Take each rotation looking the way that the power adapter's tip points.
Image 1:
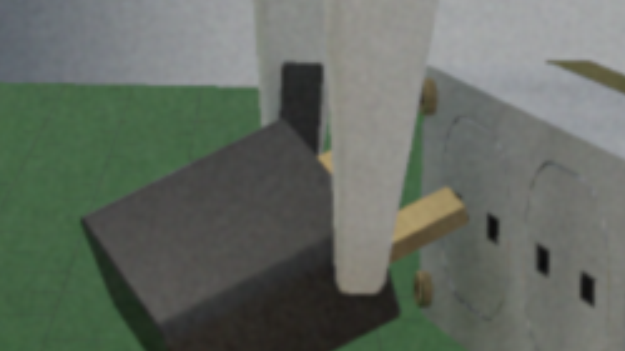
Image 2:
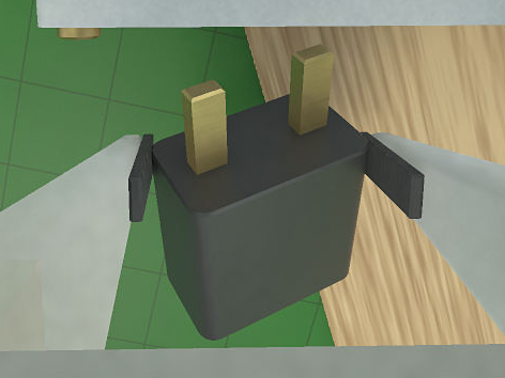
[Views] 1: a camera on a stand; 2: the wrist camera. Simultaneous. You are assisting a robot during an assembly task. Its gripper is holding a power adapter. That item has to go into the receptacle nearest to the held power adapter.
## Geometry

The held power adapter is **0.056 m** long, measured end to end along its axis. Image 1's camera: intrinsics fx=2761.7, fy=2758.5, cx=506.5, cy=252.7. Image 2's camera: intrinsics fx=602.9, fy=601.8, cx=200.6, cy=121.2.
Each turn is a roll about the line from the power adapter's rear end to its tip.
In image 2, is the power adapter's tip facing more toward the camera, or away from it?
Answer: toward
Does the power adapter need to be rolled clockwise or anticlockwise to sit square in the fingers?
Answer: anticlockwise
